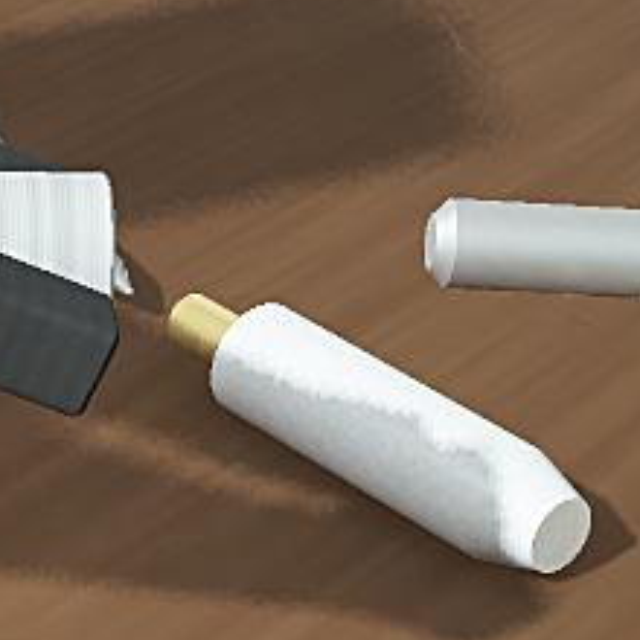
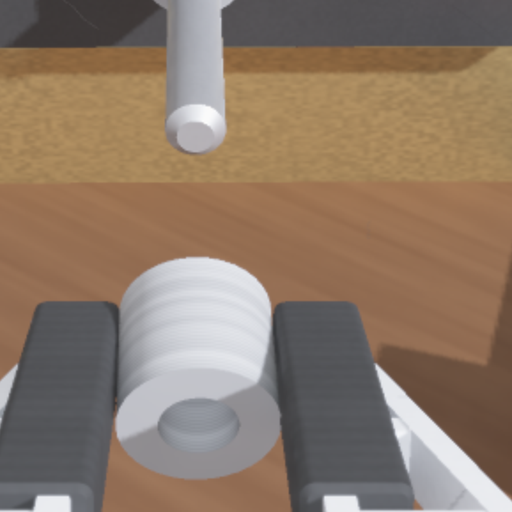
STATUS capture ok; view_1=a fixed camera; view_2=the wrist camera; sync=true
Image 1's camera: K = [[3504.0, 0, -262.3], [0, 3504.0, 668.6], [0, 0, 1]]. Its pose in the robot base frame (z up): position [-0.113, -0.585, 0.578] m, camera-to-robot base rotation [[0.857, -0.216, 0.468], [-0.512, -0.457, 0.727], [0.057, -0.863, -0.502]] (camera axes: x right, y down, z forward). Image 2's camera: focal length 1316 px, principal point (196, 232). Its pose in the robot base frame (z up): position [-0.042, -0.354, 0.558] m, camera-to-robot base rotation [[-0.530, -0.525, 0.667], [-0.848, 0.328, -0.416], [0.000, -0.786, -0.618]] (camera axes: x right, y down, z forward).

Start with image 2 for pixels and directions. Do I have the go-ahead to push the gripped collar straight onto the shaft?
No. Shift the gripped collar 3.7 mm nearer to the camera. Then slide it straight on.
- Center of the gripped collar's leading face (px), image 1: (104, 270)
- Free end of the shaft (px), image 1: (430, 242)
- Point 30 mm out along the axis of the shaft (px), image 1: (13, 217)
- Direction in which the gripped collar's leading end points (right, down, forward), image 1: [1.00, 0.02, 0.01]
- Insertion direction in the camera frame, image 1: [1.00, 0.06, 0.02]
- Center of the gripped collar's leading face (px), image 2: (195, 312)
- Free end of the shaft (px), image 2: (195, 136)
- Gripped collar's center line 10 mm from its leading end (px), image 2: (197, 392)
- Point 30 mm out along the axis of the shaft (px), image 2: (197, 333)
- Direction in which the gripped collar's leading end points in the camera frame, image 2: [-0.02, -0.64, 0.76]
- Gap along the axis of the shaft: 23.1 mm
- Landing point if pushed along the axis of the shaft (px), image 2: (193, 166)
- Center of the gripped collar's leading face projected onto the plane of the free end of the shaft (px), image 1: (421, 288)
